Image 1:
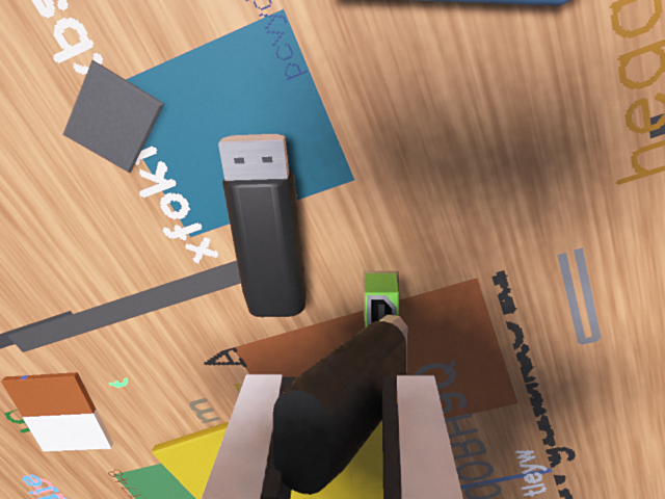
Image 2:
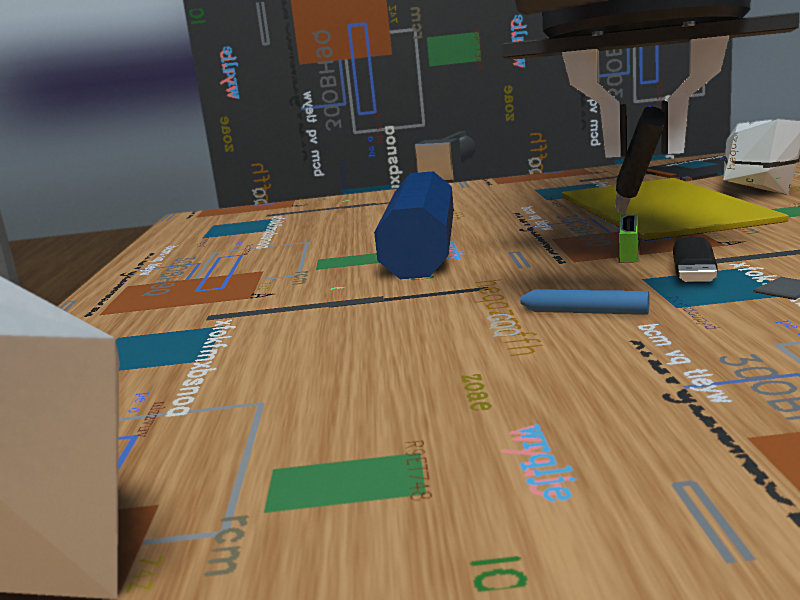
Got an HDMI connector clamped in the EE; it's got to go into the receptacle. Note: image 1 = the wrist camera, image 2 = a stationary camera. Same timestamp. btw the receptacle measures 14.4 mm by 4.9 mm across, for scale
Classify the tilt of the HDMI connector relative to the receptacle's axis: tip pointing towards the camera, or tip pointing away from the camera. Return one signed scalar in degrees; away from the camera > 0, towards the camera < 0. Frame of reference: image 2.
9
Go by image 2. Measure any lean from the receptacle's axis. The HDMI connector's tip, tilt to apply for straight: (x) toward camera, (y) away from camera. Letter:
x
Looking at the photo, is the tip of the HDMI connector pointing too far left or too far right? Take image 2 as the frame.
It's pointing too far left.
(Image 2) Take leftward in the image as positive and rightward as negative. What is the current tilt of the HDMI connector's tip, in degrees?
18°
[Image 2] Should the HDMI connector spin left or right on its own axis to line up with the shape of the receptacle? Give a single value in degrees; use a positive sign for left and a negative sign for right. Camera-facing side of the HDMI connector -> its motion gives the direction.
0
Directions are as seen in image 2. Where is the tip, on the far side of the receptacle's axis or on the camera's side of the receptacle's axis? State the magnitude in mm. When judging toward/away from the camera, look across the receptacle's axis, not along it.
0 mm
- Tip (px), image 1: (397, 347)
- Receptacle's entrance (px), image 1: (381, 328)
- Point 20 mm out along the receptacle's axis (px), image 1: (382, 369)
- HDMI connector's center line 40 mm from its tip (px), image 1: (317, 426)
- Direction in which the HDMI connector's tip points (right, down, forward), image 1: [0.39, -0.11, 0.91]
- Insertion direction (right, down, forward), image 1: [0.07, -0.26, 0.96]
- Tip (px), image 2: (620, 203)
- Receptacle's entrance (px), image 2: (628, 223)
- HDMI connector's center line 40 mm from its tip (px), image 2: (649, 127)
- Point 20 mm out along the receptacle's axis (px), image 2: (627, 183)
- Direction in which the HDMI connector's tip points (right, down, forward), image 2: [-0.11, 0.70, 0.70]
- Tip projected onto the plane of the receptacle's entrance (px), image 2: (620, 223)
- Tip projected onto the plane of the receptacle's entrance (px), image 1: (395, 328)
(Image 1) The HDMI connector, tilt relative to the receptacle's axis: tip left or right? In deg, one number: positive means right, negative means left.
18
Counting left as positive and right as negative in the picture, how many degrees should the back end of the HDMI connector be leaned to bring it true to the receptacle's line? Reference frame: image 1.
-18°
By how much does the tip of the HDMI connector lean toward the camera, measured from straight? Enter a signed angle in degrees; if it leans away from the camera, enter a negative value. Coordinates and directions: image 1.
-9°
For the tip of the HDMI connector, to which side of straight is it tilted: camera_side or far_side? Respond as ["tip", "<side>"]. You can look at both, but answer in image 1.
["tip", "far_side"]
